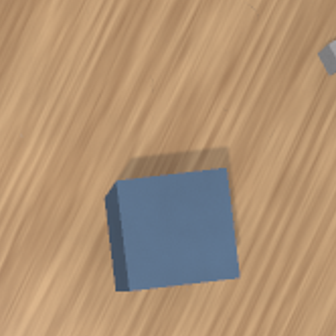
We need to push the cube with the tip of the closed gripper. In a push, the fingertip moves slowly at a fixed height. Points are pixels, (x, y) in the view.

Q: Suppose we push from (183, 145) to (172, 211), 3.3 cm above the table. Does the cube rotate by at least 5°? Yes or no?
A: No
